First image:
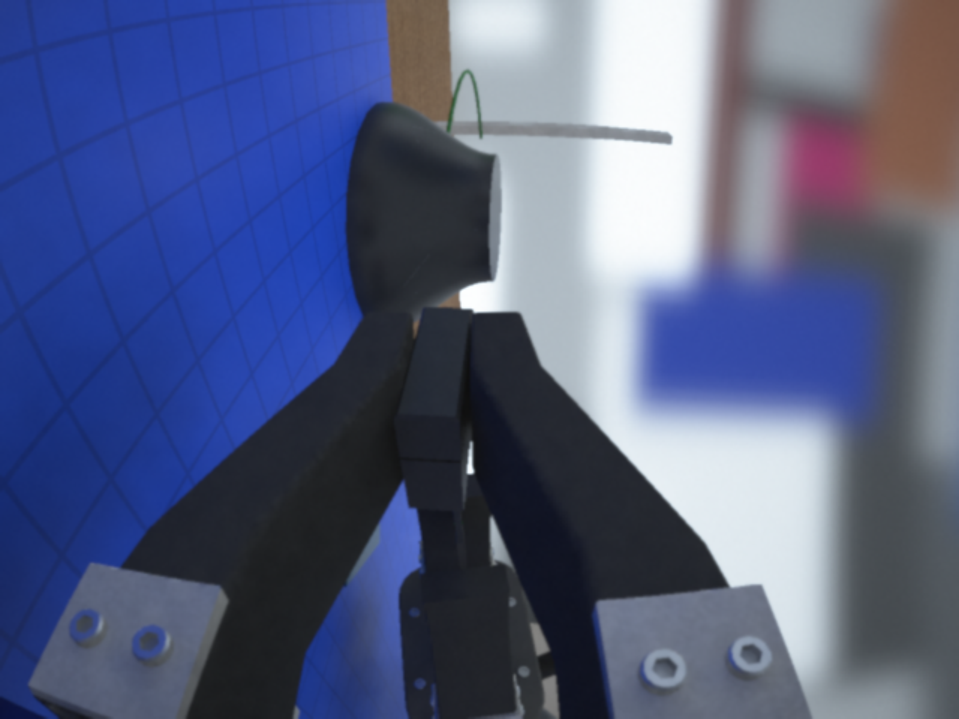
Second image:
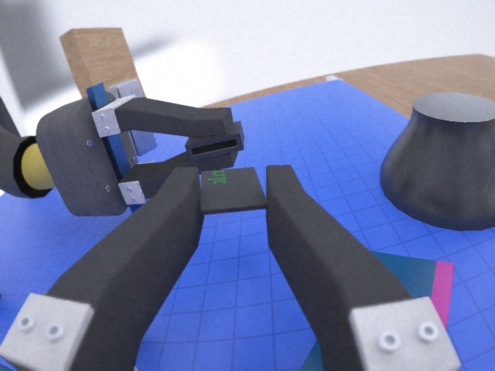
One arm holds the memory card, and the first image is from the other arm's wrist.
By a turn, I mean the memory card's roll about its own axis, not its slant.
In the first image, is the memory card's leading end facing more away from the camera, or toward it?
Toward
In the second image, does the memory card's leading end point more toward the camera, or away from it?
Away
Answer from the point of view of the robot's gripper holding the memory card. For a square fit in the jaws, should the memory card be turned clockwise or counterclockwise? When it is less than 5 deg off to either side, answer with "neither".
neither
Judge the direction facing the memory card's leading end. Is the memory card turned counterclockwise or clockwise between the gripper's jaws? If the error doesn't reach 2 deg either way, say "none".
none
